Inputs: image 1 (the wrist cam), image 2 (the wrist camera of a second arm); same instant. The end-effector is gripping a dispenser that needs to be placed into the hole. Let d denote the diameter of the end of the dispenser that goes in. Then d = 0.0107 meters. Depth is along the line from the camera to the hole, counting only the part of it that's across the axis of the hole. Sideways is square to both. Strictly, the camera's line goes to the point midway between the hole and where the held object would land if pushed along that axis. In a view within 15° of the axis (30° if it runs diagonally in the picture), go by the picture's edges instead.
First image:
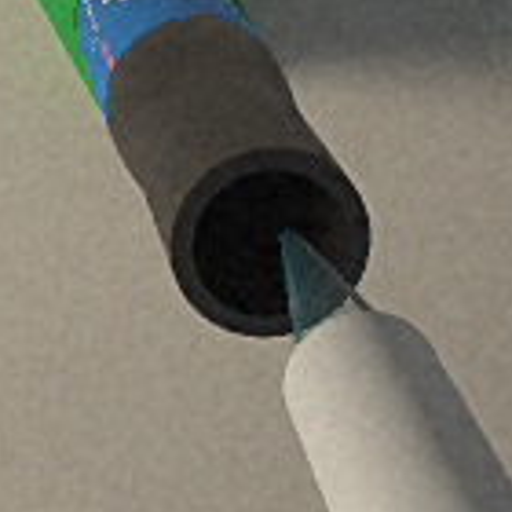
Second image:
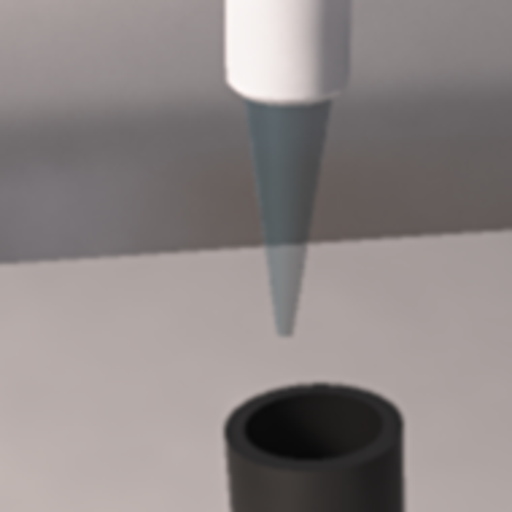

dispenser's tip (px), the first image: [290, 238]
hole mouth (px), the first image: [270, 244]
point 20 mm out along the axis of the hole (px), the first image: [302, 304]
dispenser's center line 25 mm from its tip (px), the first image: [339, 337]
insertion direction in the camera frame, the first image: [0.01, -0.33, 0.95]
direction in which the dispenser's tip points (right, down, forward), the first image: [-0.01, -0.40, 0.92]
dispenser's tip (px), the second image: [285, 333]
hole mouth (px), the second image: [313, 425]
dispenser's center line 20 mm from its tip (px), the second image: [286, 189]
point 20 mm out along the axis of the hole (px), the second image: [306, 285]
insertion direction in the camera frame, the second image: [0.06, 0.86, 0.51]
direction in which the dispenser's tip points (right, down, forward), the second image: [0.00, 0.83, 0.56]
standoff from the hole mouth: 12 mm
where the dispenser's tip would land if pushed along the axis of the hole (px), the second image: [289, 413]
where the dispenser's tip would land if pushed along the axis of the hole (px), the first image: [271, 205]

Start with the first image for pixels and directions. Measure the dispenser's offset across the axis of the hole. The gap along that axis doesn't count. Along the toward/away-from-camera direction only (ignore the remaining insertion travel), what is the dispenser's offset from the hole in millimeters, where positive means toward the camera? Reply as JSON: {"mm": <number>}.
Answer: {"mm": 4}

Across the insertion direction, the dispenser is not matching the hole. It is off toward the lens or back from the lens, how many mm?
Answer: Toward the lens, 4 mm.

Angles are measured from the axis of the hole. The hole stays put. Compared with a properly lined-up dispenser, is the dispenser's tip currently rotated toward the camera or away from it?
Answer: The tip is rotated 4° toward the camera.

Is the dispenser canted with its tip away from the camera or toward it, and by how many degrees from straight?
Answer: Tip toward the camera, 4°

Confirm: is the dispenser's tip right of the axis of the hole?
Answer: yes
